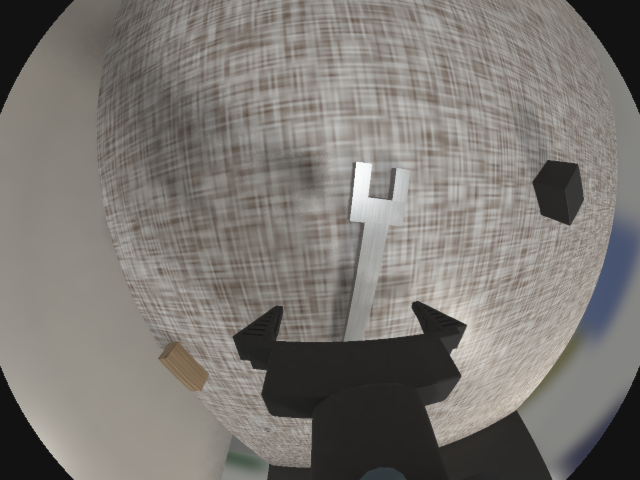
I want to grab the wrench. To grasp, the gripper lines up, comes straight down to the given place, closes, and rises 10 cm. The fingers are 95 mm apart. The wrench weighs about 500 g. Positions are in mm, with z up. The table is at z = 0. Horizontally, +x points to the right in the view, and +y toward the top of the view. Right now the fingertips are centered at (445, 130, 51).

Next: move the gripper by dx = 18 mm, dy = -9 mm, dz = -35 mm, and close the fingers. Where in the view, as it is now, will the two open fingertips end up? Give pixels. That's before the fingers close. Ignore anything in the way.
(310, 293) and (413, 289)

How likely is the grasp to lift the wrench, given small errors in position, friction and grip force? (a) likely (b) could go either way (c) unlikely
c

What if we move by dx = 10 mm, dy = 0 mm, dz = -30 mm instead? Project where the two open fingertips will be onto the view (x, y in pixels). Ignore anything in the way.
(300, 287) and (409, 284)

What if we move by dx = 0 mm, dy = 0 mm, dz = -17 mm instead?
(286, 296) and (404, 292)

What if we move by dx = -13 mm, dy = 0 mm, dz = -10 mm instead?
(267, 300) and (391, 298)

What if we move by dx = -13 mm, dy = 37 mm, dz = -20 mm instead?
(265, 249) and (394, 248)

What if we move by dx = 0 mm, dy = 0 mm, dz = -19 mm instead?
(286, 294) and (403, 291)

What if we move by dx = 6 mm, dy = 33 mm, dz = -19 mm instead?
(291, 256) and (417, 254)

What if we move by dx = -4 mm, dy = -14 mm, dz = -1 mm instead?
(280, 322) and (403, 318)
